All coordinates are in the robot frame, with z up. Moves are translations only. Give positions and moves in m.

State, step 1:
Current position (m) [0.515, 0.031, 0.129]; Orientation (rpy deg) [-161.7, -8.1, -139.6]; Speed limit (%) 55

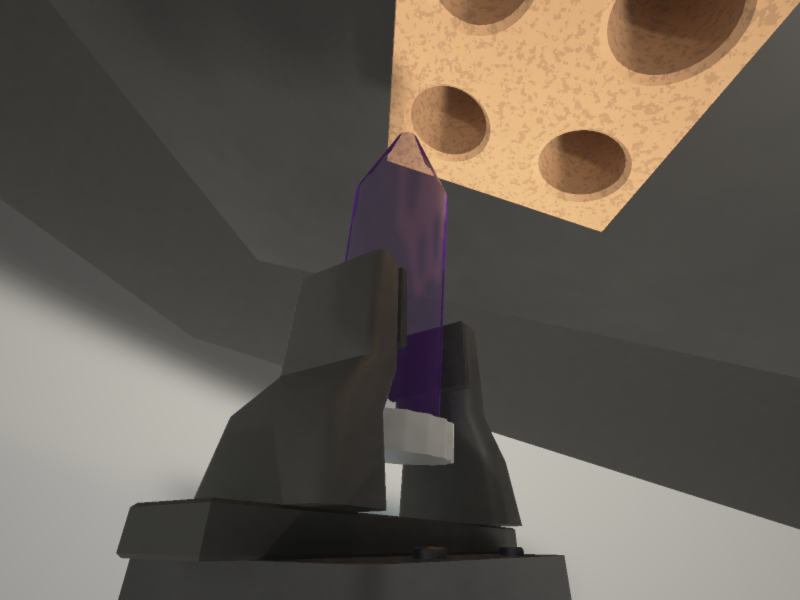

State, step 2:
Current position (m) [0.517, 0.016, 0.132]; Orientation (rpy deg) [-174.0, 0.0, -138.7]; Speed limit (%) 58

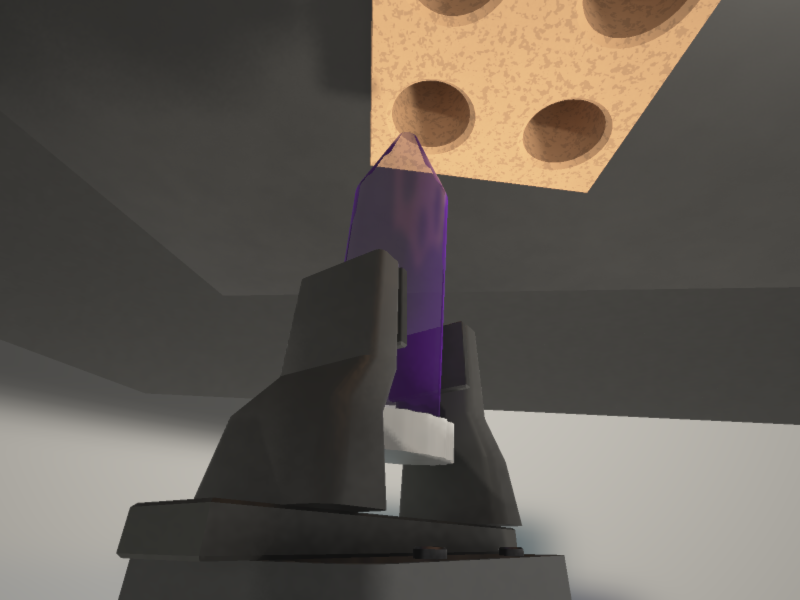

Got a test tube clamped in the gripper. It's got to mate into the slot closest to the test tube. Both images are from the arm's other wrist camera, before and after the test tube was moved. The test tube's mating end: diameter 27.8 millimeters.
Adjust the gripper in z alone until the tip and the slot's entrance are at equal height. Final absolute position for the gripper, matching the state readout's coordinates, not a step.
[0.517, 0.016, 0.107]
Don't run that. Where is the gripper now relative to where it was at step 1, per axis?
[0.002, -0.015, 0.003]
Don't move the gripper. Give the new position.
[0.517, 0.016, 0.132]
